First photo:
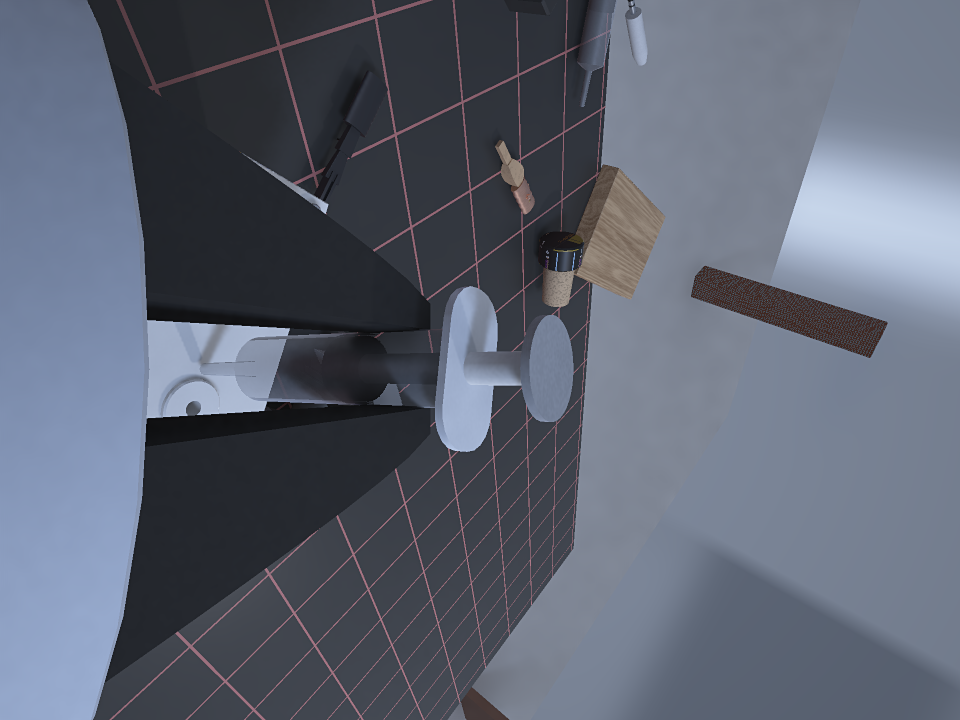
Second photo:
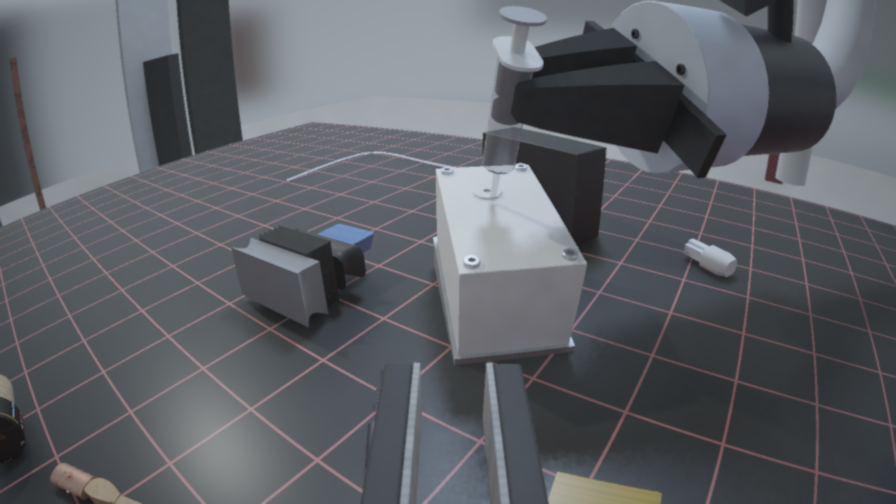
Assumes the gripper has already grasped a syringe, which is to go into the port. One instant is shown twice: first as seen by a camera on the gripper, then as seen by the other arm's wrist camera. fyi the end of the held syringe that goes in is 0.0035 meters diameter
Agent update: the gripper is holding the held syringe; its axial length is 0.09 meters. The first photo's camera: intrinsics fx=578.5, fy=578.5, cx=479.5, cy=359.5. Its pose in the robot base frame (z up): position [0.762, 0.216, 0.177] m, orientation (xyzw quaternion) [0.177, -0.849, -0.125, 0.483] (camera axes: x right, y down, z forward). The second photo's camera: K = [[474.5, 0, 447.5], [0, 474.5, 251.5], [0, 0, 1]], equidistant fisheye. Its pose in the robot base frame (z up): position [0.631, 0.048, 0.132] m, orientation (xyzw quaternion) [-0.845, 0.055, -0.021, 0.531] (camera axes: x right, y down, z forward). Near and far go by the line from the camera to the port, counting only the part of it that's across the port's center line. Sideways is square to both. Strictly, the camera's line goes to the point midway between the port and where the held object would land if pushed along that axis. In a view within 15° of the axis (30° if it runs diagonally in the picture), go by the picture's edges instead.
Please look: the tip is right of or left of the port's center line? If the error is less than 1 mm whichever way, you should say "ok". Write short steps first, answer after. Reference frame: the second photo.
Tip at [492, 199], port at [487, 190]
Gap along the axis ≈ 0.5 mm
Pushed straight in, it lands at [492, 200]
Its miss has a component of 5.7 px right
Scale that way ≈ 2.12 px/mm
Offset = 5.7 / 2.12 = 2.7 mm
=> right
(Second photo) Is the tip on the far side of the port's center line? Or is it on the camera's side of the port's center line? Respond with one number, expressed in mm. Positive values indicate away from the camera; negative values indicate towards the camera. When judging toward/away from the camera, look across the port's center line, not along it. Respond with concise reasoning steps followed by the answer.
The second photo: tip at [492, 199], port at [487, 190]
The first photo: tip at [205, 369], port at [193, 408]
Let g be the gap along the axis, d the offset away from the second photo's camera, and s the offset to the right in the second photo
s ≈ 2.7 mm
In the second photo it looks -4.0 mm out along the axis: 0.88 g + 0.47 d = -4.0
In the first photo it looks -9.3 mm across the axis (down is positive): 1.0 d + 0.05 s = -9.3
Solving: g = 0.5 mm, d = -9.4 mm
=> -9.4
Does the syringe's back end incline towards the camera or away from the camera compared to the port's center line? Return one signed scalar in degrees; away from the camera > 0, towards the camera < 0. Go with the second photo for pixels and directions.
-12
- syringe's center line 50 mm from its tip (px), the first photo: [363, 368]
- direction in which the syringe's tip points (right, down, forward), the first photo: [-0.86, 0.01, 0.52]
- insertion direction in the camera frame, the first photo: [-0.83, -0.22, 0.50]
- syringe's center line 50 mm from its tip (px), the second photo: [508, 106]
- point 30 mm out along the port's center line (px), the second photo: [489, 132]
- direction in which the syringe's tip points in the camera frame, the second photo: [-0.07, 0.66, 0.75]
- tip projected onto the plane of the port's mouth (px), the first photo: [203, 368]
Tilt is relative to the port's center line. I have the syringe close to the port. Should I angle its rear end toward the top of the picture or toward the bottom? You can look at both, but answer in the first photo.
Bottom
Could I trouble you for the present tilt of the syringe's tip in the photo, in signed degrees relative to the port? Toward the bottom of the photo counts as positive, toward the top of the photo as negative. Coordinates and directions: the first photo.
+12°
